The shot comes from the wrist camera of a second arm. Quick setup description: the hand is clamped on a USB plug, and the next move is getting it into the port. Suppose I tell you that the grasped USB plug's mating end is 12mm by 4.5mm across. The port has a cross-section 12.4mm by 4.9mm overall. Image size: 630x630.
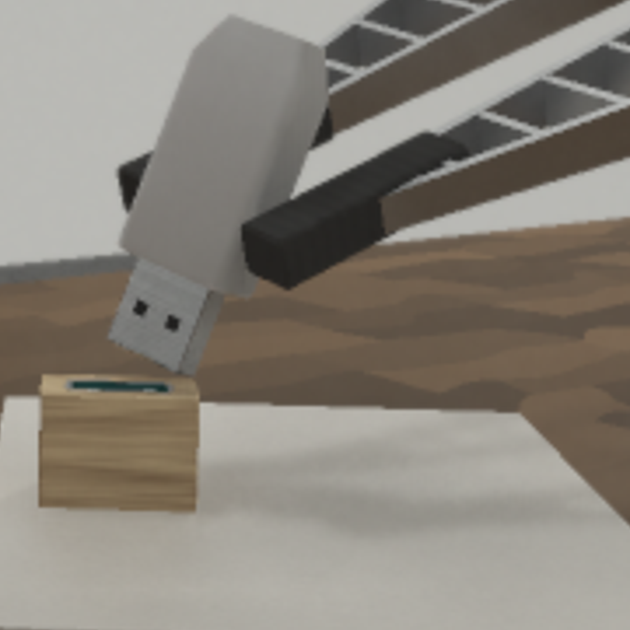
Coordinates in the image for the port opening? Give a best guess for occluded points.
[119, 386]

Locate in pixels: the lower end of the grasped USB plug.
[149, 357]

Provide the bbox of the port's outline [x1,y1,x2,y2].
[71, 381, 168, 392]

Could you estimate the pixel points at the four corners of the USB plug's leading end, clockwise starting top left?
[105, 338], [123, 341], [194, 377], [177, 374]

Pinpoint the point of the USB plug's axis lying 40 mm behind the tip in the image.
[261, 72]

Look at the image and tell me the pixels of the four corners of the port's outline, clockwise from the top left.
[71, 381], [166, 383], [168, 392], [71, 389]

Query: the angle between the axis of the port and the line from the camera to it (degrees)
77.5 deg

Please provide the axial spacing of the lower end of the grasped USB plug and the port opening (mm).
3.0 mm

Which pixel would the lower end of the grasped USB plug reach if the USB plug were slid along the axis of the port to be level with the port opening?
[149, 380]

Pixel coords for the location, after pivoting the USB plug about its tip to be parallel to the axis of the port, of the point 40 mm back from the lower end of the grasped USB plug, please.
[158, 53]

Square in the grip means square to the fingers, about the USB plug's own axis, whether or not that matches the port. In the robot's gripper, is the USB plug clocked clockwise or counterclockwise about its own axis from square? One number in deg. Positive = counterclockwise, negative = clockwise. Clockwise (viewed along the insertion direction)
18.0

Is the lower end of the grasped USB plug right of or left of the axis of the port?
Right

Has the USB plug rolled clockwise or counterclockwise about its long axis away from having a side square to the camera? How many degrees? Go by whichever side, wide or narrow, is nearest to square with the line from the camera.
Clockwise, 30.1 deg

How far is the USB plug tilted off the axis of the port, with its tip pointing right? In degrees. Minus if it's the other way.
-19.5

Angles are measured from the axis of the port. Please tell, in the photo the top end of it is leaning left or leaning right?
right

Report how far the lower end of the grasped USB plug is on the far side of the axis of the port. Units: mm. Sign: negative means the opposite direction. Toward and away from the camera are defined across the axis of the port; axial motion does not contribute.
4.6

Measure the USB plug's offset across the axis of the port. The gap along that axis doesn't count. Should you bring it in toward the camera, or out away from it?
In toward the camera

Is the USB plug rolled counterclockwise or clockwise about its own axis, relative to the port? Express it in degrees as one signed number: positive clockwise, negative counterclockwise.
35.8
